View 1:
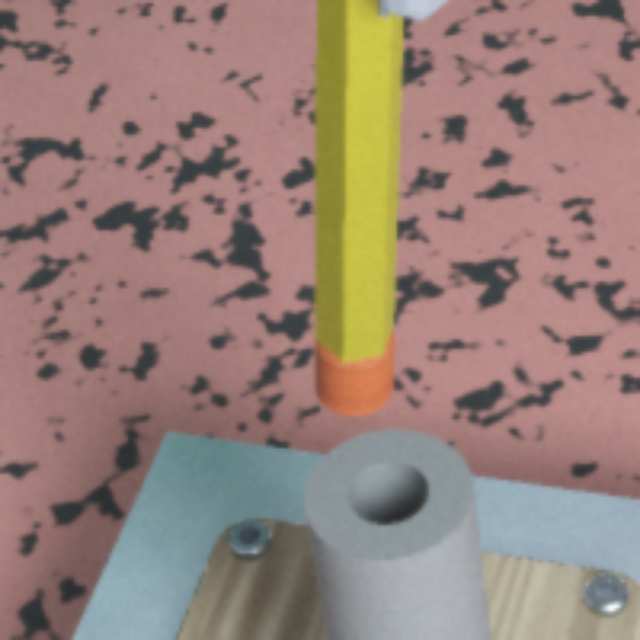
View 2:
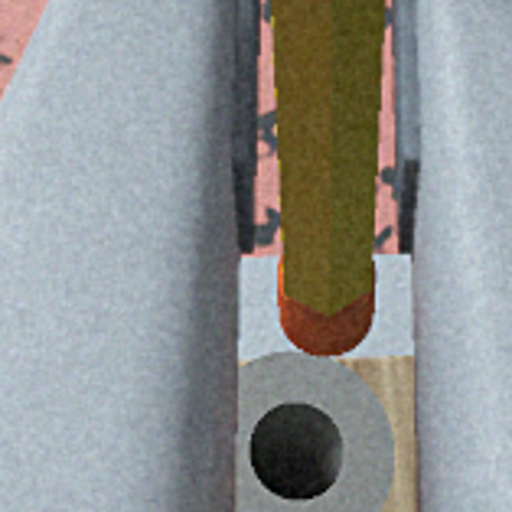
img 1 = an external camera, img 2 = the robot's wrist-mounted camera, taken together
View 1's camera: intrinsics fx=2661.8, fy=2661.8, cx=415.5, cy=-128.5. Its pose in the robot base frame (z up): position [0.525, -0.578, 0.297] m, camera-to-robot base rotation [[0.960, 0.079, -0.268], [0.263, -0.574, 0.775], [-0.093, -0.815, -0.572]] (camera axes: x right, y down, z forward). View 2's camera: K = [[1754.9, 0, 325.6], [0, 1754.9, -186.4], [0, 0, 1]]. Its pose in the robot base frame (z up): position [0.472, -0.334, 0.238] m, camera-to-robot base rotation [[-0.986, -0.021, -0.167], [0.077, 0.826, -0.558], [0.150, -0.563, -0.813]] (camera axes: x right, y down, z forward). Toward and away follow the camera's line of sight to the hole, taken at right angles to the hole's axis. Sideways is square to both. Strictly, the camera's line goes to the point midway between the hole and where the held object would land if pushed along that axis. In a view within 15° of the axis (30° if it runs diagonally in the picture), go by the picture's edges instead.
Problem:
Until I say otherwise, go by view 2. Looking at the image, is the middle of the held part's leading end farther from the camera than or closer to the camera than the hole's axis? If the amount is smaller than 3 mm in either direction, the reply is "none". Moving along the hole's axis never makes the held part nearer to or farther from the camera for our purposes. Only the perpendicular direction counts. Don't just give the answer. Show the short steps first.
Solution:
View 2: bottom at (326, 315), hole at (296, 450)
View 1: bottom at (354, 389), hole at (388, 492)
Let g be the gap along the axis, d the offset away from view 2's camera, and s the offset to the right in view 2
s ≈ -3.0 mm
In view 2 it looks 11.4 mm out along the axis: 0.29 g + 0.96 d + 0.03 s = 11.4
In view 1 it looks 11.5 mm out along the axis: 0.67 g - 0.46 d + 0.58 s = 11.5
Solving: g = 23.2 mm, d = 5.0 mm
=> farther
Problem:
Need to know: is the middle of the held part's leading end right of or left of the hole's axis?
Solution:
left
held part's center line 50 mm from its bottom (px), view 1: (359, 72)
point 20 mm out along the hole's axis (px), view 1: (370, 371)
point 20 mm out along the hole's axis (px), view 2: (327, 391)
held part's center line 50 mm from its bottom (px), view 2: (326, 21)
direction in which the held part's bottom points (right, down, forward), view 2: [0.00, 0.62, 0.78]
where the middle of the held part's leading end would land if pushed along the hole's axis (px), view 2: (292, 390)
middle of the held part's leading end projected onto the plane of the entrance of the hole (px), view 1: (375, 531)
